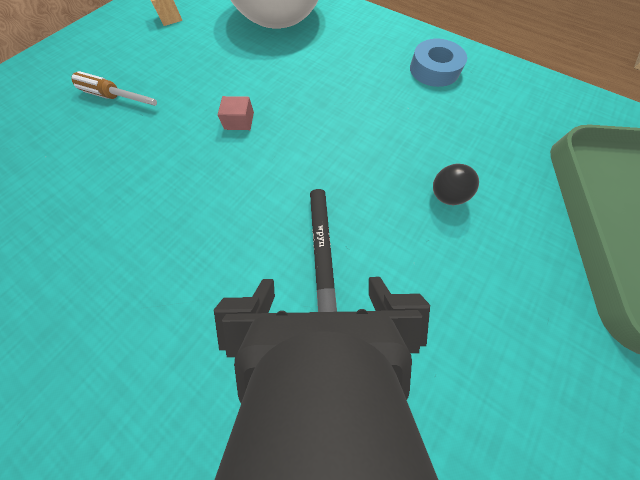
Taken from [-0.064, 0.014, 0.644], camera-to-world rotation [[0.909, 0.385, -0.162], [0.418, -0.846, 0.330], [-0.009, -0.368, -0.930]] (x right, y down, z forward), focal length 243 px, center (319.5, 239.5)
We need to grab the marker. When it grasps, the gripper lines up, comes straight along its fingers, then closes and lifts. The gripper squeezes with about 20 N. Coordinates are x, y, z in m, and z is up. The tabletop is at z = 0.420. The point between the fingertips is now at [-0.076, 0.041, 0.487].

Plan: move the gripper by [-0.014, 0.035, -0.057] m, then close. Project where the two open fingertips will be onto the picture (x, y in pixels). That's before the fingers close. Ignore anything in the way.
[290, 258] and [356, 256]

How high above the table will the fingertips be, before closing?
0.010 m

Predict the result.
It's held firmly, and lifts cleanly.
